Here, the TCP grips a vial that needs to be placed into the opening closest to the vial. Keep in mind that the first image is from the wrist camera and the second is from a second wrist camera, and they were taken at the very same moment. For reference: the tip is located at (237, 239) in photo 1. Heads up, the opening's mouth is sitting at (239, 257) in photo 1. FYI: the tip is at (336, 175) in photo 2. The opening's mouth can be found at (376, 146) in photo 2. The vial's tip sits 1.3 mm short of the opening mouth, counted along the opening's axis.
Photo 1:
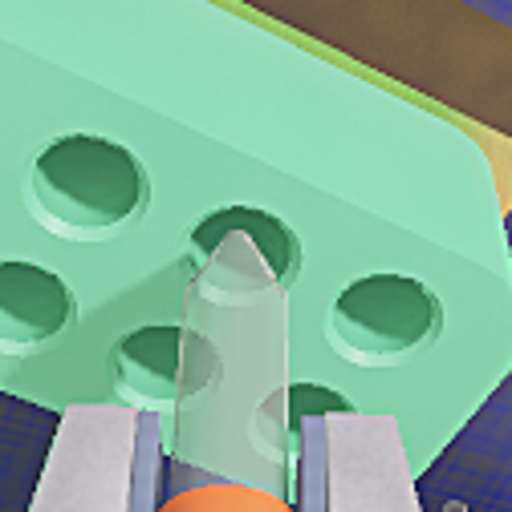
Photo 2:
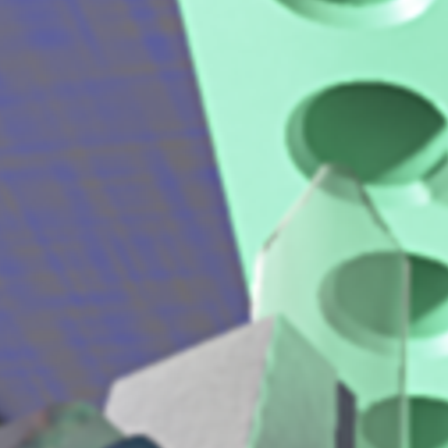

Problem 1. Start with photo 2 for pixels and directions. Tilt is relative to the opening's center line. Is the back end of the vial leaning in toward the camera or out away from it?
toward
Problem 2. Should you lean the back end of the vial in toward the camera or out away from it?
away
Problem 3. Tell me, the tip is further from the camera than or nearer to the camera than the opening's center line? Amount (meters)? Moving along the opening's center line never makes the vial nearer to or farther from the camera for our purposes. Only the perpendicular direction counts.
0.0025 m further
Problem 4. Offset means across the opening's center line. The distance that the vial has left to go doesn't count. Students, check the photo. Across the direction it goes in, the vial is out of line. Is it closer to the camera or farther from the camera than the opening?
Farther
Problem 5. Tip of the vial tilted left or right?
Left
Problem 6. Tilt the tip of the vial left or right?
Right
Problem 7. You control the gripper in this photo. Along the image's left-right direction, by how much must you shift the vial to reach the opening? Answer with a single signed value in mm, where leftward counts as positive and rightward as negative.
-2.4 mm
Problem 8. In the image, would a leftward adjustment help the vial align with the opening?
No
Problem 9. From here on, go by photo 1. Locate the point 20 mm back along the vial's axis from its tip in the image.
(232, 379)
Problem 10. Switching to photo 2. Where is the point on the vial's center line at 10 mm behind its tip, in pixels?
(332, 273)
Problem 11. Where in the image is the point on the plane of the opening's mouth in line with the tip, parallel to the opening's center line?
(339, 162)
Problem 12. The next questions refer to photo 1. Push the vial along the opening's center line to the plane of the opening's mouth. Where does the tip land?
(237, 232)
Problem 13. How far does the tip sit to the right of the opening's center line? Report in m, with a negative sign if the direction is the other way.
-0.0003
